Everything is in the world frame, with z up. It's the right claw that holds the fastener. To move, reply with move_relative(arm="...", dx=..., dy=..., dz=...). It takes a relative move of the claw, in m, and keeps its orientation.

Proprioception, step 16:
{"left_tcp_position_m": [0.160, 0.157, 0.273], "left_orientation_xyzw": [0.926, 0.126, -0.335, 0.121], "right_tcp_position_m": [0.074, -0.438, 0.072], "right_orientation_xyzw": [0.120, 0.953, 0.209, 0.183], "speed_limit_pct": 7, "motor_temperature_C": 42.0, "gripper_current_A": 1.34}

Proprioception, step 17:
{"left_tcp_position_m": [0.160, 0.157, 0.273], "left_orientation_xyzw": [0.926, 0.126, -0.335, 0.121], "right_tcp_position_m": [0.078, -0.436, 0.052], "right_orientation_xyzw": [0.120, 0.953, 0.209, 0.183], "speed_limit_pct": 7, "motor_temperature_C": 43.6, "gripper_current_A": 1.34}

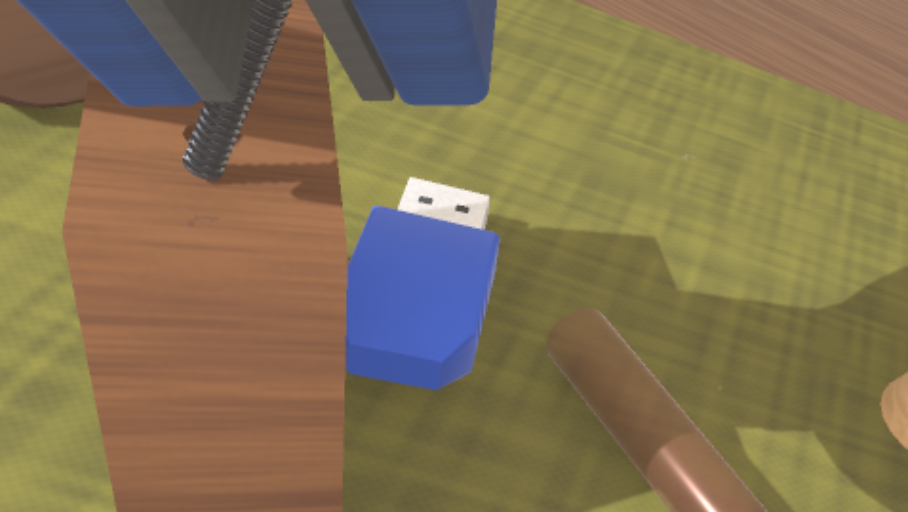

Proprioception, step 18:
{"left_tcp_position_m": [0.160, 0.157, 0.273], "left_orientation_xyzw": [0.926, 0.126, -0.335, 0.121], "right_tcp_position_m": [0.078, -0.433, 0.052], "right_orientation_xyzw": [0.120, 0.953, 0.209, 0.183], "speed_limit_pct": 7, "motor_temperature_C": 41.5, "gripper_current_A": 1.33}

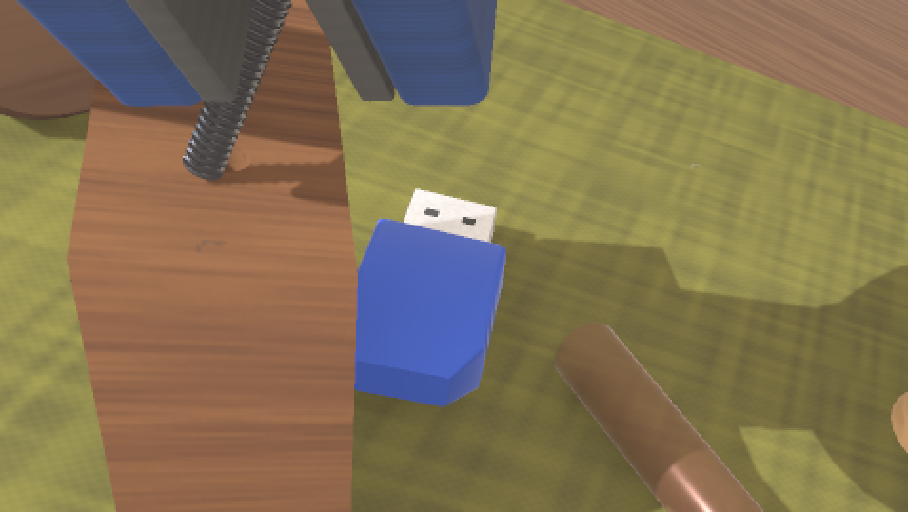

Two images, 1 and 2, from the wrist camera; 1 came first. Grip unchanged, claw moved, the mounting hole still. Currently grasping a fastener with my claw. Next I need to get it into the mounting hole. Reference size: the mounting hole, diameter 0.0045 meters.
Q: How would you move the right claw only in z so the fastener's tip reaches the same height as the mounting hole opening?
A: move_relative(arm="right", dx=0.000, dy=0.000, dz=-0.001)
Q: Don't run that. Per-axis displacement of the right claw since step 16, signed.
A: [0.004, 0.005, -0.020]
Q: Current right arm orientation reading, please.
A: [0.120, 0.953, 0.209, 0.183]
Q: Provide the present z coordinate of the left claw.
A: 0.273
